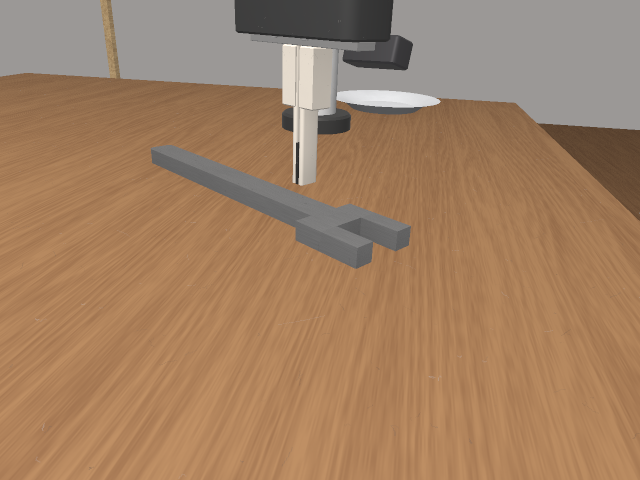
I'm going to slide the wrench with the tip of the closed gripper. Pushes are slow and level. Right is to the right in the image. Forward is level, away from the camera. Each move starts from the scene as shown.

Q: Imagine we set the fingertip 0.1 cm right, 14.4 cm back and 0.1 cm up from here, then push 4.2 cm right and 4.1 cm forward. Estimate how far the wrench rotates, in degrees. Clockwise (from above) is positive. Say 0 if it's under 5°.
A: -13

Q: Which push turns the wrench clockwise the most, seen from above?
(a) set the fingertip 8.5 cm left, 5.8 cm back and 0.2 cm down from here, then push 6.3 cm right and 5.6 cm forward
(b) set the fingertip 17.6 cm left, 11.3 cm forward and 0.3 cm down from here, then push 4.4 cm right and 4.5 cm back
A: (a)

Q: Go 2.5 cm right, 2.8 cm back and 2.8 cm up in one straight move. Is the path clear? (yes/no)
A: yes

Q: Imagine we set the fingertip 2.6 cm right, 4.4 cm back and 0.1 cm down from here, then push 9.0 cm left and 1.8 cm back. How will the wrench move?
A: It slides, and turns clockwise by about 25° (seen from above).

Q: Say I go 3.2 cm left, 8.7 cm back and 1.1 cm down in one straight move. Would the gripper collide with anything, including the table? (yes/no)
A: yes
